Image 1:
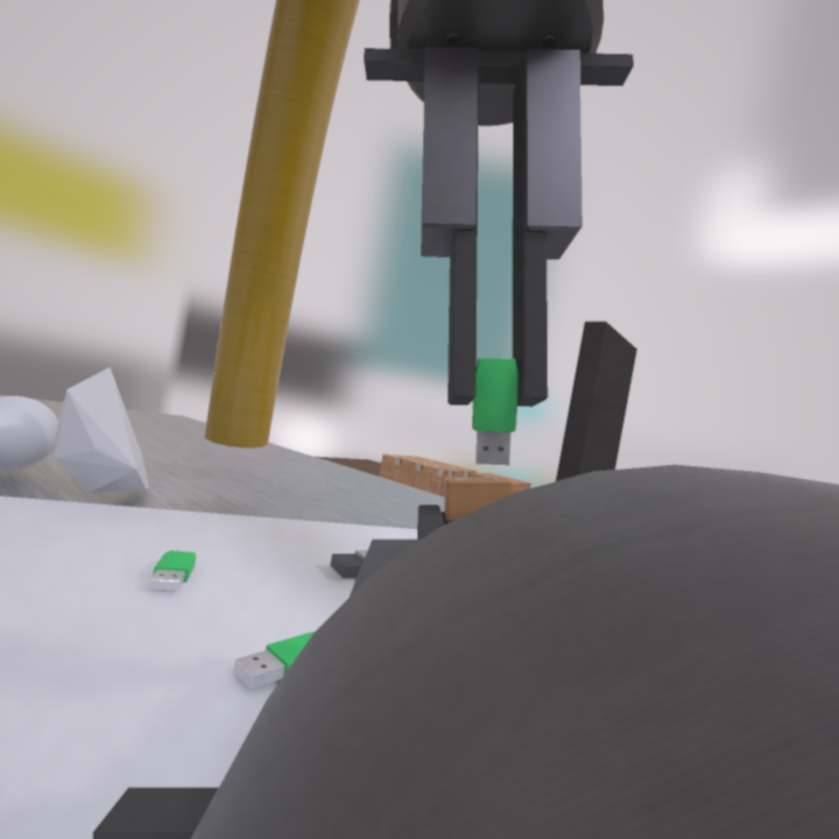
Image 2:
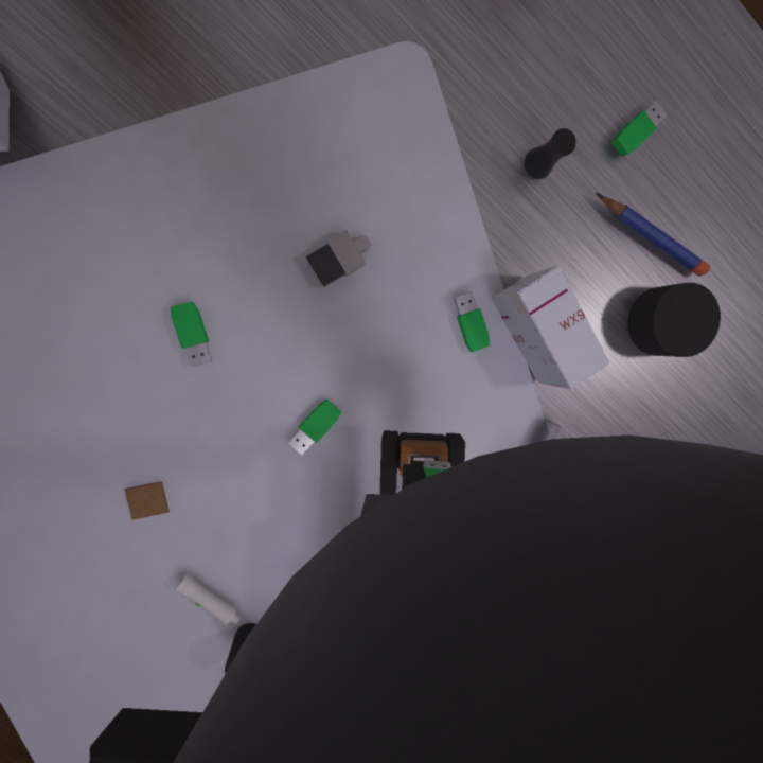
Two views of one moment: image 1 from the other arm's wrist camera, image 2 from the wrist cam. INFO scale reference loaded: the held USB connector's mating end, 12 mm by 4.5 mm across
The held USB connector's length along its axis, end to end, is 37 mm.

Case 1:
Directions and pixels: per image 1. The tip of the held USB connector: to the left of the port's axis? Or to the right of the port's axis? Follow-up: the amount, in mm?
right, 5.5 mm
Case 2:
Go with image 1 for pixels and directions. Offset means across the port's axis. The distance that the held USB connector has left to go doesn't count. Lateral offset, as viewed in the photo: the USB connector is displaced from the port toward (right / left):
Right
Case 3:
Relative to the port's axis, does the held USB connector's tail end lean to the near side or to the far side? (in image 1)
near side
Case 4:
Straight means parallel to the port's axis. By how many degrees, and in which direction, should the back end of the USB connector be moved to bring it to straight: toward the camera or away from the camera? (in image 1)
7°, away from the camera
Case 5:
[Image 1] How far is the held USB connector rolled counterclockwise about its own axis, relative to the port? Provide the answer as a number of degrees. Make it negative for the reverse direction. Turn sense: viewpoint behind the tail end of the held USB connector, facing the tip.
-5
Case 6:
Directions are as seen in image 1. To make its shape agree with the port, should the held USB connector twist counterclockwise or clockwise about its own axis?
counterclockwise
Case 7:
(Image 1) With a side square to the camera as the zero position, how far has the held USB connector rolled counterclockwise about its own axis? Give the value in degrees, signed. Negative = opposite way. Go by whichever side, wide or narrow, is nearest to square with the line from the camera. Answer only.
+5
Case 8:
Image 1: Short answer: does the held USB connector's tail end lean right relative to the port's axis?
yes
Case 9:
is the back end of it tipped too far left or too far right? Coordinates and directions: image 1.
right
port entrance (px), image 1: (476, 479)
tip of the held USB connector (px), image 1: (492, 463)
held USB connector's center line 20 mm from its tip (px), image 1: (494, 407)
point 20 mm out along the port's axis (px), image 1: (476, 422)
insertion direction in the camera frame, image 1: [0.00, 1.00, -0.02]
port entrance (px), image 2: (423, 461)
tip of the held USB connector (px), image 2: (436, 465)
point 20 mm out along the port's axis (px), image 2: (426, 474)
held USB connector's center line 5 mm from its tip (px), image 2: (437, 469)
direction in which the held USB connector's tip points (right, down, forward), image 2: [0.04, -0.20, 0.98]
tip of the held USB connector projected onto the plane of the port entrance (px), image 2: (435, 462)
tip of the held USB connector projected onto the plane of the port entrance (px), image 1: (492, 479)
